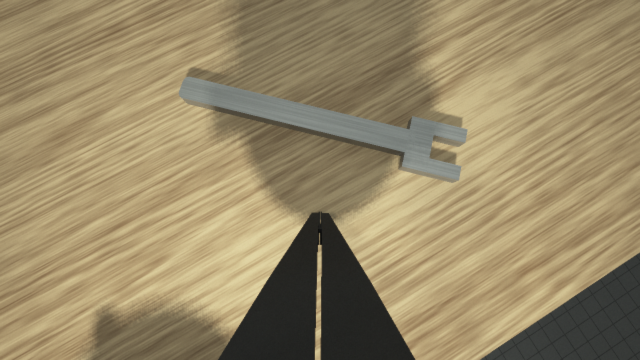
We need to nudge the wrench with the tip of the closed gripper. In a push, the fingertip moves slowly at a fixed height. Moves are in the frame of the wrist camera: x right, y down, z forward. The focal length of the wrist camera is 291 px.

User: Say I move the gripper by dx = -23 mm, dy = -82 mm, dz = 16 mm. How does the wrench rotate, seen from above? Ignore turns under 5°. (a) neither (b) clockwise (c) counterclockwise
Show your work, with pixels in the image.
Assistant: The push goes from (320, 218) to (284, 88).
In the image, it goes mostly up.
The center of mass is at (331, 125).
The push's line passes left of the center of mass.
Pushing up, left of the center of mass, turns it clockwise.
Answer: b
